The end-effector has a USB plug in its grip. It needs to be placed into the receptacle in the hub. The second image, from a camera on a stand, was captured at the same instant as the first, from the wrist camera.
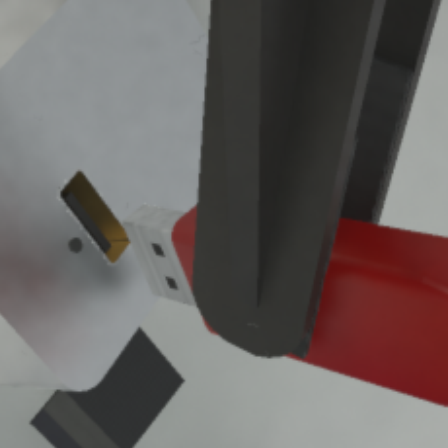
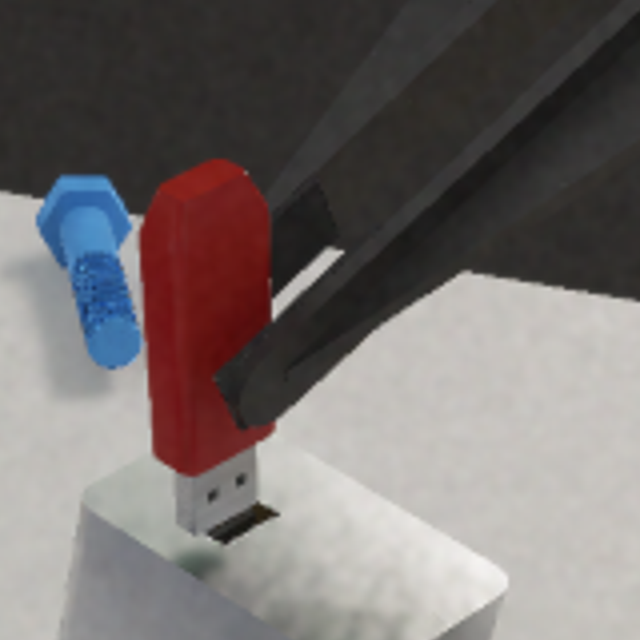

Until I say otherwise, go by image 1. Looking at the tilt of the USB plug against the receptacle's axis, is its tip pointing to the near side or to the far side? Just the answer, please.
Far side
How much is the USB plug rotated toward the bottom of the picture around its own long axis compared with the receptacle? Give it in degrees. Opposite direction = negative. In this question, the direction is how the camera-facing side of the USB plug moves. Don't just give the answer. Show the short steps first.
Across its tip, its midline runs from (132, 211) to (163, 285)
Matched to the receptacle, that would run from (127, 216) to (167, 281)
So it's rolled about 9° toward the top of the picture
Answer: -9
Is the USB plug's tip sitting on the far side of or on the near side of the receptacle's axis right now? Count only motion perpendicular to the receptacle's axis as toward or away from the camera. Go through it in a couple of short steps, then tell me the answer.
Image 1: tip at (147, 249), receptacle at (96, 217)
Image 2: tip at (217, 514), receptacle at (238, 521)
Let g be the gap along the axis, d the offset away from image 1's camera, and s the offset downward in image 1
s ≈ 4.8 mm
In image 1 it looks 6.2 mm out along the axis: 0.64 g + 0.77 d - 0.02 s = 6.2
In image 2 it looks 0.4 mm out along the axis: 0.82 g - 0.54 d - 0.19 s = 0.4
Solving: g = 4.5 mm, d = 4.4 mm
Answer: Far side
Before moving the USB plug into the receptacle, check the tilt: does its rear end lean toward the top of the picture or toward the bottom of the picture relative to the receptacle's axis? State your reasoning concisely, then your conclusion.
Tip at (147, 249)
30 mm back along its center line: (321, 292)
If it were straight, that would be at (328, 237)
The difference has a component of 54.8 px toward the bottom of the picture
At about 8.85 px/mm, that's 54.8 / 8.85 = 6.2 mm
Its rear end leans asin(6.2 / 30) = 12° that way, so its tip points toward the top of the picture
Answer: Down
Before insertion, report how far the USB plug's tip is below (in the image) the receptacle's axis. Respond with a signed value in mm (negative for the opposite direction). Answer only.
4.8
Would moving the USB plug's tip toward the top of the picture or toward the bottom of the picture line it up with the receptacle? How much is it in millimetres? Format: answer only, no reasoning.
4.8 mm up
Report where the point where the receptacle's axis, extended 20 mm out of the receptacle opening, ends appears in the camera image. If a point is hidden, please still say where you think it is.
(205, 206)
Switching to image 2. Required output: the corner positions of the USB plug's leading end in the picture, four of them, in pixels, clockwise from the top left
(175, 525), (238, 490), (259, 503), (196, 538)
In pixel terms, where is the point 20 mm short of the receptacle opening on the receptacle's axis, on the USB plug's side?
(263, 407)
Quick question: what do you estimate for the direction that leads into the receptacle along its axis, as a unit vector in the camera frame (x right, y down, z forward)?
[-0.12, 0.72, 0.69]
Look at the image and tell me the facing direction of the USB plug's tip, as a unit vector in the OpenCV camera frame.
[0.10, 0.73, 0.68]
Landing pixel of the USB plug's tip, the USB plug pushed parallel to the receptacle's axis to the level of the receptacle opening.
(212, 539)
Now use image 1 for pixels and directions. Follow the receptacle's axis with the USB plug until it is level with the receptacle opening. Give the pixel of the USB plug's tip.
(125, 251)
